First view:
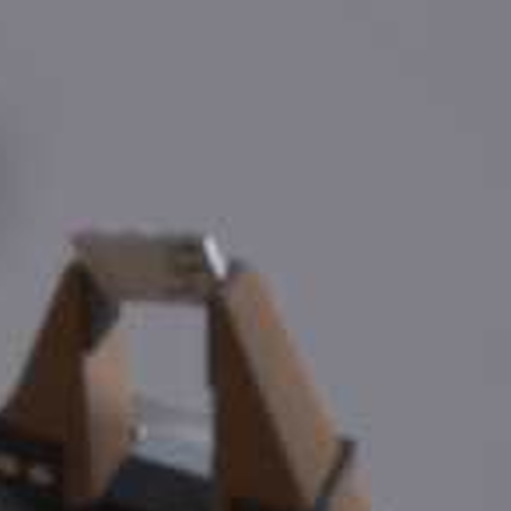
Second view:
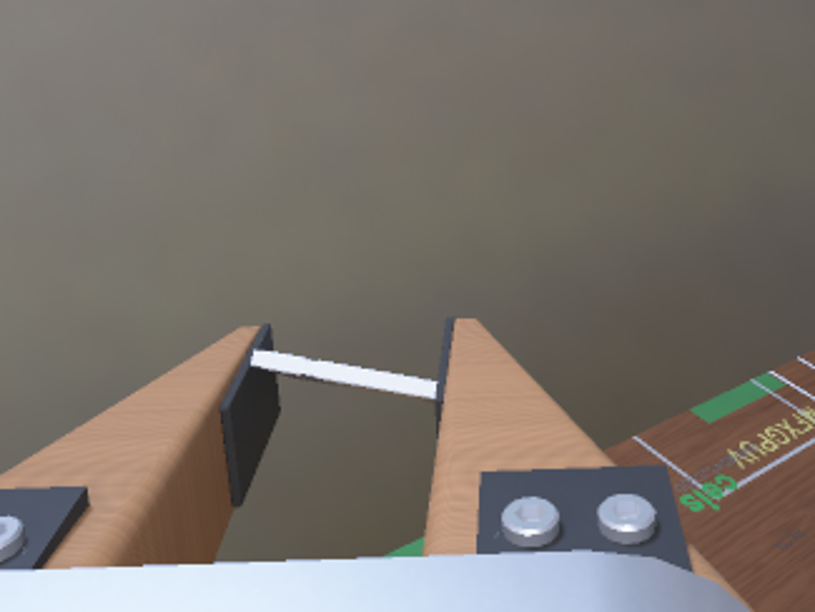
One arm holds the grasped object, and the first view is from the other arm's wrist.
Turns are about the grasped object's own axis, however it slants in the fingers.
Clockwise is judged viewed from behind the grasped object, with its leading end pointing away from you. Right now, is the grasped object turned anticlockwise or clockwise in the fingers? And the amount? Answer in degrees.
Clockwise, 12 deg
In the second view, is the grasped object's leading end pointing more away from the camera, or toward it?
Away
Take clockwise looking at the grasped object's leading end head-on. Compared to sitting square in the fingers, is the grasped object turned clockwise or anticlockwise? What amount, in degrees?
Anticlockwise, 12 deg
